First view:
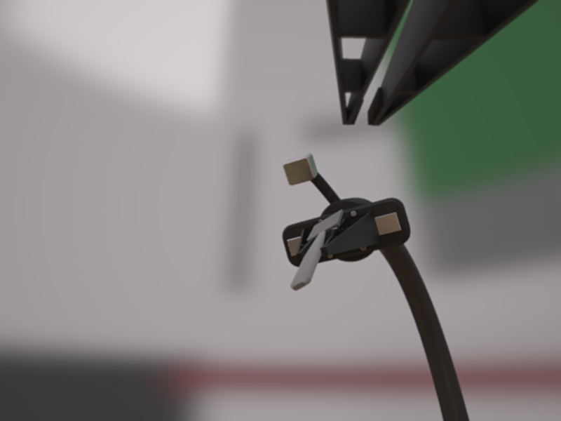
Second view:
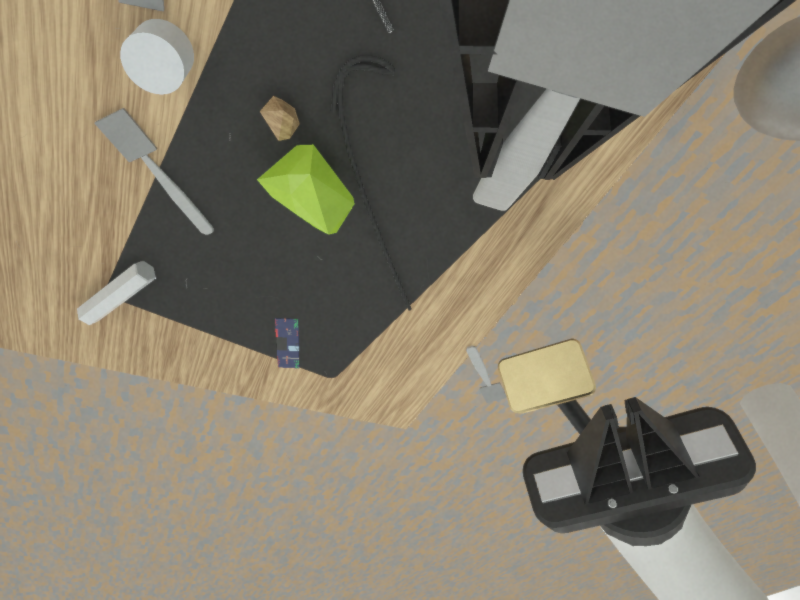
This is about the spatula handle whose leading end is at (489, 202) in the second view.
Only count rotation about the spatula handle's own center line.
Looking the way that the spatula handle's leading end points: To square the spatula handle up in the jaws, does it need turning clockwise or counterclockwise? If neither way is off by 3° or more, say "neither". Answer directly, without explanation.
counterclockwise
